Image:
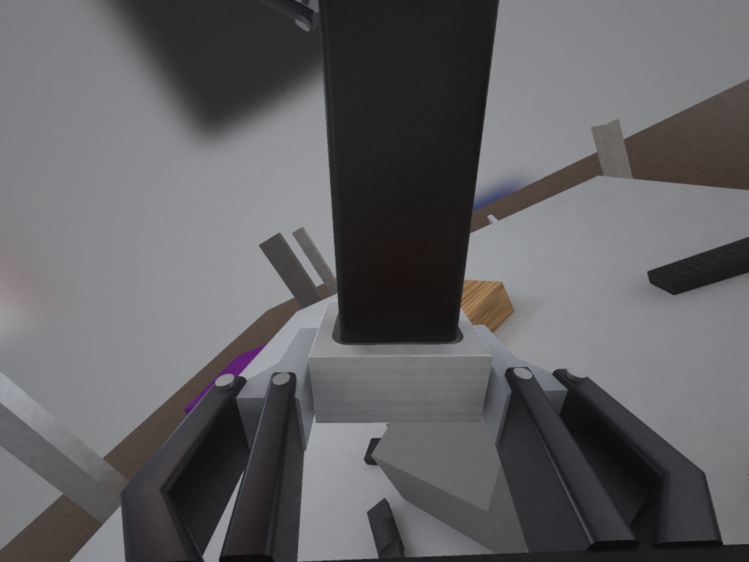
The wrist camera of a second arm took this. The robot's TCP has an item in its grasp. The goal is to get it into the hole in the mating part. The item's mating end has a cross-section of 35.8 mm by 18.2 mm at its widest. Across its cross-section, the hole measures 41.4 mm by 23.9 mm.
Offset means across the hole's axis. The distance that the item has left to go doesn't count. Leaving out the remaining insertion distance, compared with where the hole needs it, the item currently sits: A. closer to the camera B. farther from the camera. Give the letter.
A
